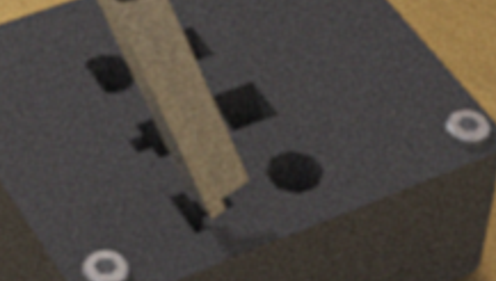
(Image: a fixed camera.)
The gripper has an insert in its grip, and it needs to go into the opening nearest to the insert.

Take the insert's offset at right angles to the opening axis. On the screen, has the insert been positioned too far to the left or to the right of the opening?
It has been positioned too far to the right.
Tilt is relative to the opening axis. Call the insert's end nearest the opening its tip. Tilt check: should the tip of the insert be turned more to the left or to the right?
left
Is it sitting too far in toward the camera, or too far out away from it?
Too far in toward the camera
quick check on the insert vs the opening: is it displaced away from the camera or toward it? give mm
toward the camera, 2.0 mm
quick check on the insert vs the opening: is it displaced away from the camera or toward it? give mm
toward the camera, 2.0 mm
